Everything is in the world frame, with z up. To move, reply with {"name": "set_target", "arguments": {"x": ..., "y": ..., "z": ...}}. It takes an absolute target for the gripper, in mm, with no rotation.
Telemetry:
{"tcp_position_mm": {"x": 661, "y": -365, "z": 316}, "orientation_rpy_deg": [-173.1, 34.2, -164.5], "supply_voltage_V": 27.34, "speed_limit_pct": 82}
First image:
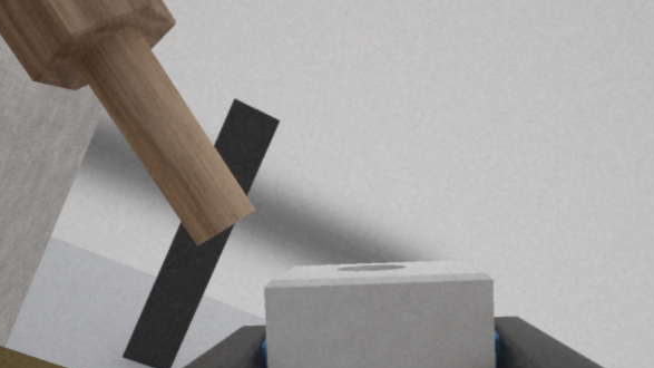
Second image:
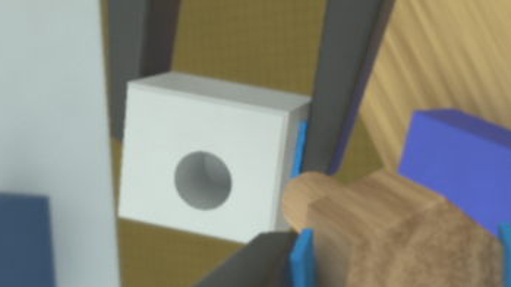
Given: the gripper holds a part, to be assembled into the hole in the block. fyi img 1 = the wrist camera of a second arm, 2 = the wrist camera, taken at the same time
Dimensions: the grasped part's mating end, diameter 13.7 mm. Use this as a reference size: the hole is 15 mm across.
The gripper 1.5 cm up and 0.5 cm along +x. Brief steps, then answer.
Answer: Now at {"x": 661, "y": -365, "z": 316}
Move by {"x": 5, "y": 0, "z": 15}
x: 661 + 5 = 666
y: -365 + 0 = -365
z: 316 + 15 = 331
Answer: {"name": "set_target", "arguments": {"x": 666, "y": -365, "z": 331}}
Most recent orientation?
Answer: [-173.1, 34.2, -164.5]
